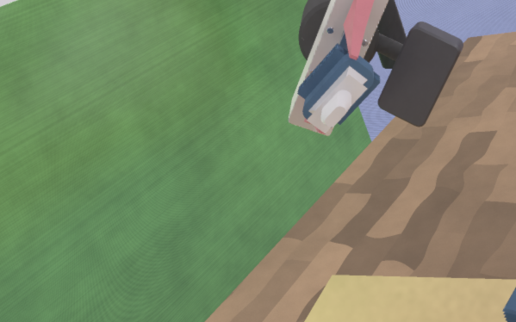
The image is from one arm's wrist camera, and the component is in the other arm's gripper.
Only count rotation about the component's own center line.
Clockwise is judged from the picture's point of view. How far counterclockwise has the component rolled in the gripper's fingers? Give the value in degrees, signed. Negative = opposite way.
-18.0
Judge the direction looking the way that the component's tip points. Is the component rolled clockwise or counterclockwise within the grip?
Counterclockwise
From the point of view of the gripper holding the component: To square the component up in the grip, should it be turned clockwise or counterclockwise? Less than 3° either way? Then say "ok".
Clockwise
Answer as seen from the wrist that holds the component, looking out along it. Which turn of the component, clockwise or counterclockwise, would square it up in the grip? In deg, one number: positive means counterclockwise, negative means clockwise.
-18.0
